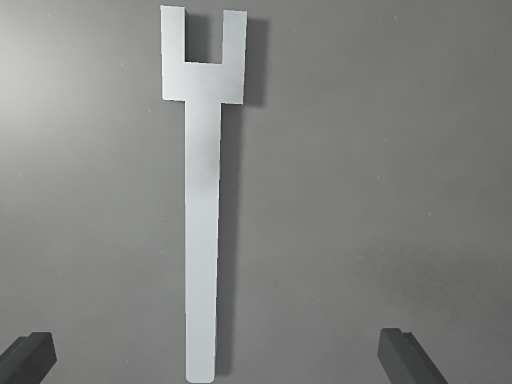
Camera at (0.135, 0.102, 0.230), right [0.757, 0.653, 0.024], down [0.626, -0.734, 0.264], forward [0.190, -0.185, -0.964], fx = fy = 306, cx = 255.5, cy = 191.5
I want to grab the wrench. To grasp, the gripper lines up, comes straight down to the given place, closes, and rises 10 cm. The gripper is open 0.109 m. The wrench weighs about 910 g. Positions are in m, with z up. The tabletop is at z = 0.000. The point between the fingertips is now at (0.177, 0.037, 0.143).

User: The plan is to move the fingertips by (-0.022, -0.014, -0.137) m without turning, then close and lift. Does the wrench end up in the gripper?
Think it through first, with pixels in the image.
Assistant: Open fingertips: (129, 208) and (272, 208)
Their height above the table: 0.006 m
Way in: clear.
The fingers overlap it by 0.008 m from their tips.
Width at the pads: 0.024 m
Once gripped, the pads press on it head-on.
Weight: about 910 g
Center of mass: (203, 206), 0.002 m horizontally from the middle of where it's gripped
The pads can hold that.
Answer: Yes
